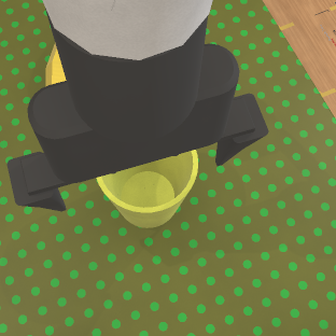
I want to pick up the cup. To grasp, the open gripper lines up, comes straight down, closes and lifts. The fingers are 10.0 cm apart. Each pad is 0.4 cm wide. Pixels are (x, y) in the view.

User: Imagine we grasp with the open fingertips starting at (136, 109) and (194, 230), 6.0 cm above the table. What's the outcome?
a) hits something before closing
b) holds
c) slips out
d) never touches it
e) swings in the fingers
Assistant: b
